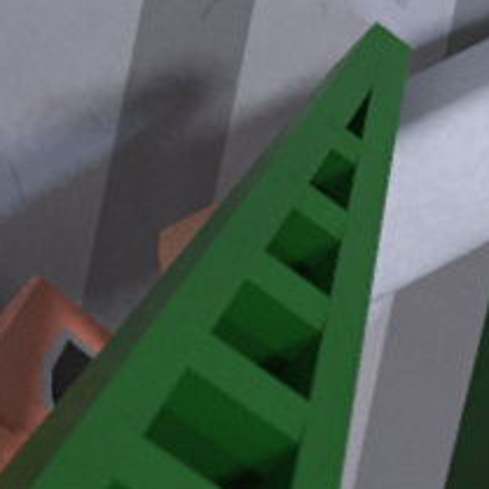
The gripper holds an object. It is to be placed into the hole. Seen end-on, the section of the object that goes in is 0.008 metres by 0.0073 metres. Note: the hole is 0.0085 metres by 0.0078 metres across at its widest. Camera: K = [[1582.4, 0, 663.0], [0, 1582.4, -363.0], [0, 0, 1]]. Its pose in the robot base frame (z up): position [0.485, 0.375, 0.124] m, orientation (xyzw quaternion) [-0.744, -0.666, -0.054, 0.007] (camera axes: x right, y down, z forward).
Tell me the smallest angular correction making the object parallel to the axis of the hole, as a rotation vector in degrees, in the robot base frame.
[8, 7, 25]

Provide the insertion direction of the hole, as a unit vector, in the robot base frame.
[0.67, -0.74, 0.00]

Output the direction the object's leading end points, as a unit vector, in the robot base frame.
[0.28, -0.94, 0.19]

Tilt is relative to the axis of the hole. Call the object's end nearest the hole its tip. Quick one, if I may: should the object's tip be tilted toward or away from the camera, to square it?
Away

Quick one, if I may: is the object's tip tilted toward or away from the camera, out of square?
Toward

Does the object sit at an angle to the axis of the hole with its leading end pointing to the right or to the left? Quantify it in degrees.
23° left

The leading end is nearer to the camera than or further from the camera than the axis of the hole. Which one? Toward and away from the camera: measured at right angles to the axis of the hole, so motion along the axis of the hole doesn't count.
Further

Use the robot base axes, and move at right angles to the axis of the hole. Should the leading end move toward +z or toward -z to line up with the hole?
+z
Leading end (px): (177, 295)
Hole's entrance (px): (97, 399)
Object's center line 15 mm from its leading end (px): (358, 202)
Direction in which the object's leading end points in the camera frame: [-0.89, 0.39, -0.24]
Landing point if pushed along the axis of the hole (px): (100, 381)
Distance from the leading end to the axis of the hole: 2.1 mm
